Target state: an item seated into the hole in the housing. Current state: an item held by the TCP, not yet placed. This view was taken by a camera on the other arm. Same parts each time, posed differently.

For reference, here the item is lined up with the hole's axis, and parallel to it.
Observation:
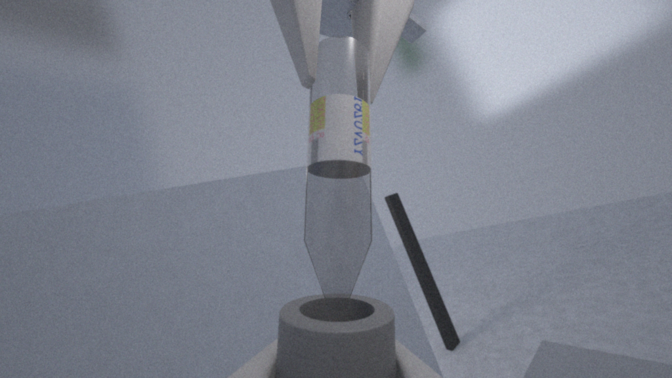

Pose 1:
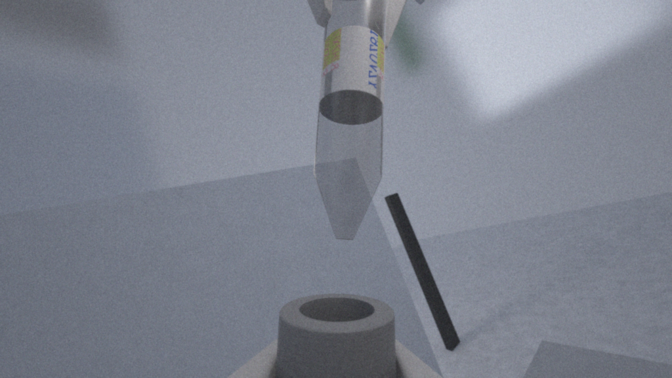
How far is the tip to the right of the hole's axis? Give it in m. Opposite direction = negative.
+0.0025
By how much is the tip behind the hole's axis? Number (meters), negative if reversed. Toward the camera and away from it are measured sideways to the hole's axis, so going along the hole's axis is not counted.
-0.0036
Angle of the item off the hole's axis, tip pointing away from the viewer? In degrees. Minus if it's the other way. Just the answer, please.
+2
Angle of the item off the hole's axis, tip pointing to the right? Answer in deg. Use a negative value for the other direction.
-2
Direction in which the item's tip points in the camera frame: [-0.05, 0.99, -0.16]
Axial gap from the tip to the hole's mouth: 0.0249 m

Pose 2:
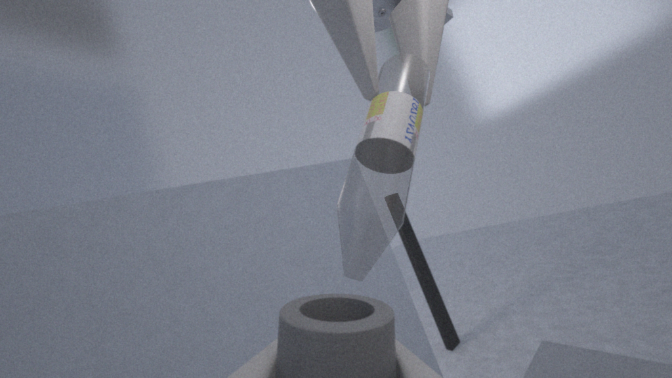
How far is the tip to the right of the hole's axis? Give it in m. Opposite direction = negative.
+0.0057
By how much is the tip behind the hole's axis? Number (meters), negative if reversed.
-0.0055
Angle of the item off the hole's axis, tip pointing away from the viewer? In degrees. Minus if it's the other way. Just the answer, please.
-13
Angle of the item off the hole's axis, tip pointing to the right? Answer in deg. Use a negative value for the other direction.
-15
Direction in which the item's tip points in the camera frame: [-0.28, 0.88, -0.39]
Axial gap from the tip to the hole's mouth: 0.0112 m

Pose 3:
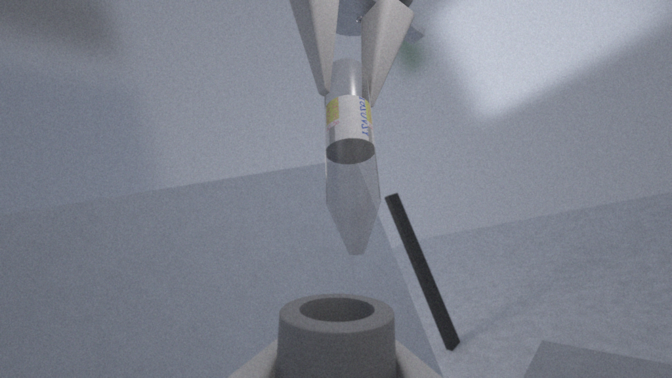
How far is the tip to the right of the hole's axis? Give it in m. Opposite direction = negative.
+0.0078
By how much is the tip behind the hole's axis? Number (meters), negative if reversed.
+0.0147
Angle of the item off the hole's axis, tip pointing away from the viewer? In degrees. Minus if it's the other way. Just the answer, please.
-9
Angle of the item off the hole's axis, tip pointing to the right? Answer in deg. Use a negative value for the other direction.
+3
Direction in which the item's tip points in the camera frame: [0.04, 0.94, -0.35]
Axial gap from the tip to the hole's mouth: 0.0179 m

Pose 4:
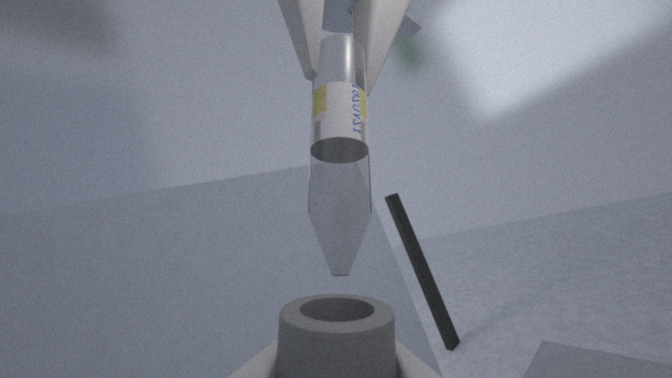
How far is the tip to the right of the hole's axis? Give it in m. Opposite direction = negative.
+0.0011
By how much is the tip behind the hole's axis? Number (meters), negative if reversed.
+0.0022
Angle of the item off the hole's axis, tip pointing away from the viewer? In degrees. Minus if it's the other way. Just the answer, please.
-4
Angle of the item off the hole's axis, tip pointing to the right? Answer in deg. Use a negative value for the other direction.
+1
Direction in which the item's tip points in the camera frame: [0.01, 0.96, -0.27]
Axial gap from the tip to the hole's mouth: 0.0110 m

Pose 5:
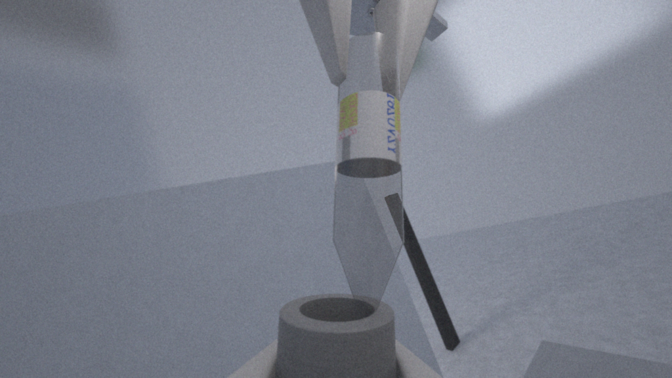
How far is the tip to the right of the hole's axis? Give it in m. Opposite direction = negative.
+0.0109
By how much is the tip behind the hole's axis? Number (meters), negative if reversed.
-0.0023
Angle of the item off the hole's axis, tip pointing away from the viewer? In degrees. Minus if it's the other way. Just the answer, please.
-1
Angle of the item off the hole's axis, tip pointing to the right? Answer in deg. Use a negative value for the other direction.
-1
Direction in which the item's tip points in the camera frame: [-0.03, 0.98, -0.20]
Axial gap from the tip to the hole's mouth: 0.0002 m

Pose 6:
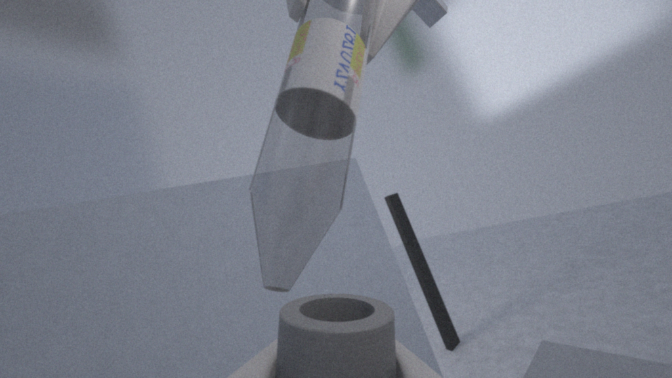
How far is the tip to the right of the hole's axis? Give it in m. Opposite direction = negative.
-0.0185
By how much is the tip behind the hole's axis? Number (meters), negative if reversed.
-0.0249
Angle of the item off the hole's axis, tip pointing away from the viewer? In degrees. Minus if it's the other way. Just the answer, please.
-5
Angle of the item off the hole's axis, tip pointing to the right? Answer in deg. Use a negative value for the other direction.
-9
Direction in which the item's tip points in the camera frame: [-0.16, 0.94, -0.28]
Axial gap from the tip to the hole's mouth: 0.0122 m
